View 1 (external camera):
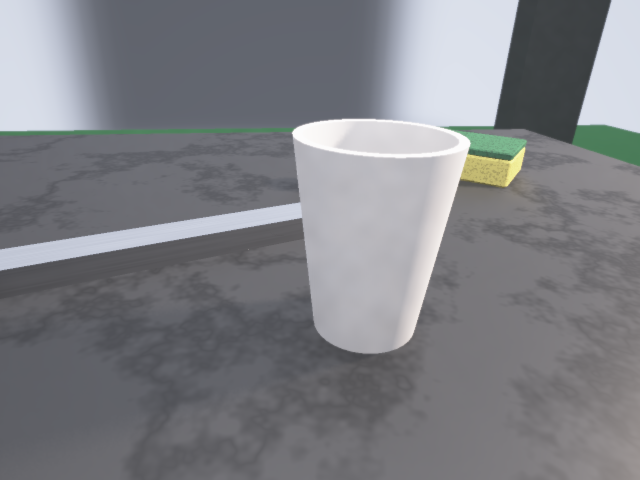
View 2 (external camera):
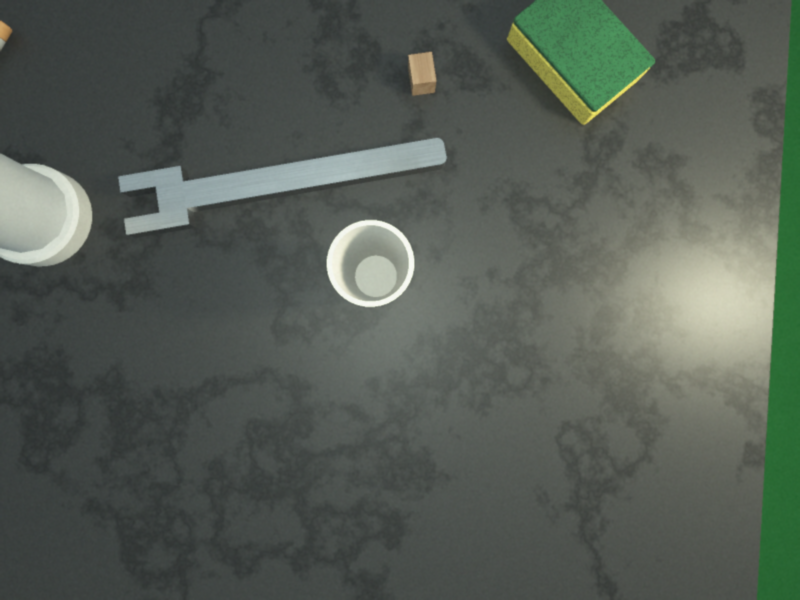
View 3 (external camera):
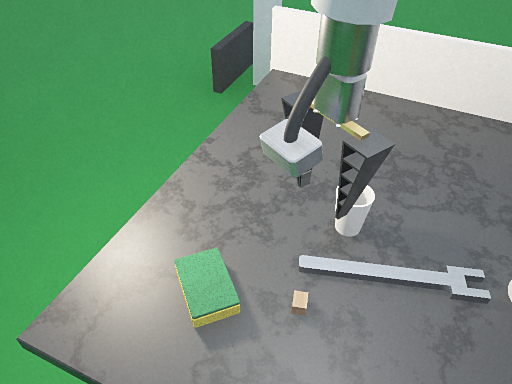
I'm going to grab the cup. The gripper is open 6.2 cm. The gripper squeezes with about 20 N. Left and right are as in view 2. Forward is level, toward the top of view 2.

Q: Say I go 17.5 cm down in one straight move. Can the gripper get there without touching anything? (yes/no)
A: yes
